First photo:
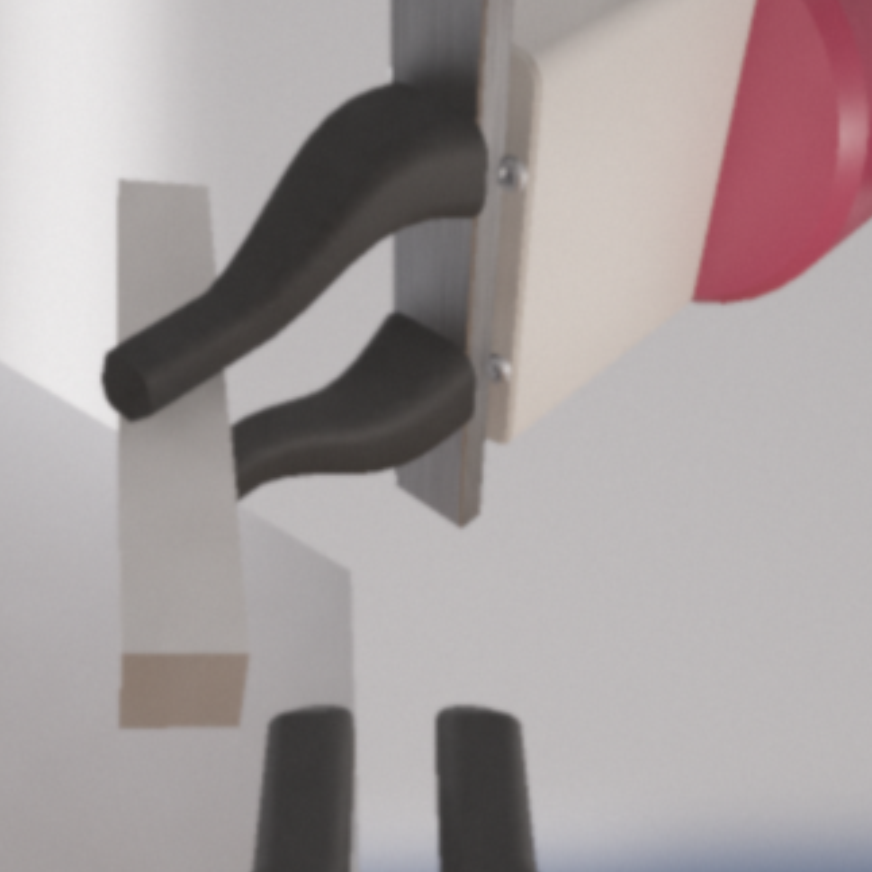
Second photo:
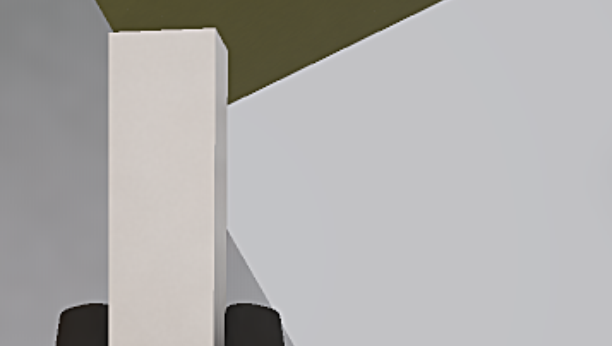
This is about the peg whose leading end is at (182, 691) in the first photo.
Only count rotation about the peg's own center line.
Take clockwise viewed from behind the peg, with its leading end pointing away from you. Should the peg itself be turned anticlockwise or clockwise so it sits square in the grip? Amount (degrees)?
Clockwise, 11 degrees
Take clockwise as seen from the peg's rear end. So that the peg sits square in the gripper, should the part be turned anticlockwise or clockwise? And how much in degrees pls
Clockwise, 11 degrees
